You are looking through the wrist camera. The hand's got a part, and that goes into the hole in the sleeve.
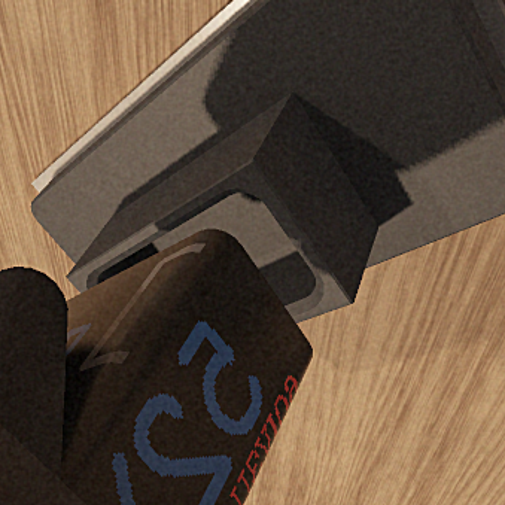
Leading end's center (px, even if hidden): (158, 335)
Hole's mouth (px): (192, 289)
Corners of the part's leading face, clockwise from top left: (36, 319), (224, 222), (318, 357), (116, 407)
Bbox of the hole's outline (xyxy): [86, 189, 323, 360]
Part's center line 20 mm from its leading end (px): (99, 421)
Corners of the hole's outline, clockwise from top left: (86, 284), (246, 189), (323, 296), (154, 360)
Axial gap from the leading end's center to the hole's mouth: 0.0345 m
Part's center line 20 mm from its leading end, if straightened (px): (107, 423)
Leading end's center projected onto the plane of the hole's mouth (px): (224, 220)
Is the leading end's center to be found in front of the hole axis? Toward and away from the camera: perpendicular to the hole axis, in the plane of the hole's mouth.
Yes
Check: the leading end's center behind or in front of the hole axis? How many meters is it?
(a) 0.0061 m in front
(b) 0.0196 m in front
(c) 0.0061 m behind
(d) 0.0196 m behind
b
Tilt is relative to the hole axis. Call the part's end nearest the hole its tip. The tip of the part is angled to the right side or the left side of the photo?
It is angled to the right side.
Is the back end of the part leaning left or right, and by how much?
Left, 3°
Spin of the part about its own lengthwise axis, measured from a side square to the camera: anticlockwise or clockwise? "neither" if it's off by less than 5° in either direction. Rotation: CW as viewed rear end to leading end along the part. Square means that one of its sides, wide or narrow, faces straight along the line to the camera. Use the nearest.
Clockwise
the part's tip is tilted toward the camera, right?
yes
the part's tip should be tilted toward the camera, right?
no
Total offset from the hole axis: 0.0197 m
